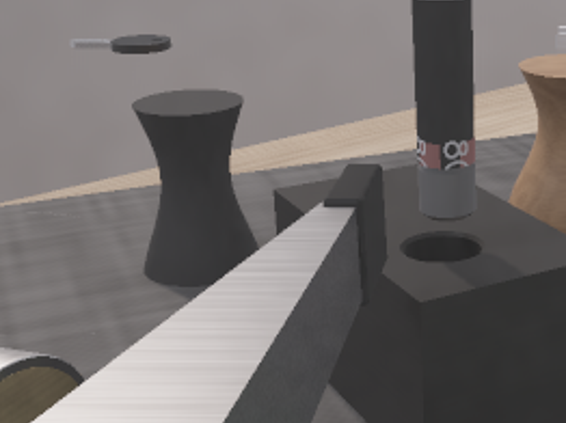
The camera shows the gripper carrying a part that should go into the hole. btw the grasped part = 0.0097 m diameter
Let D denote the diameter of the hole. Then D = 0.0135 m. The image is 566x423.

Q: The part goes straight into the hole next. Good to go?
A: Yes. It's lined up and straight, so slide it straight in.
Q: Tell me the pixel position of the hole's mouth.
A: (442, 246)
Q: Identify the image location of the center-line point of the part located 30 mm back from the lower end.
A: (443, 41)
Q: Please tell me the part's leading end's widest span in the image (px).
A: 45 px
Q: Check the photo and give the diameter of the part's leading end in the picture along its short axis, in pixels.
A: 15 px
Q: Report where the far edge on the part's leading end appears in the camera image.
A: (447, 205)
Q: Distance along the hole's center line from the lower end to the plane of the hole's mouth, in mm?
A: 6.1 mm
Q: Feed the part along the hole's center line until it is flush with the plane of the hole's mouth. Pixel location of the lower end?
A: (448, 246)
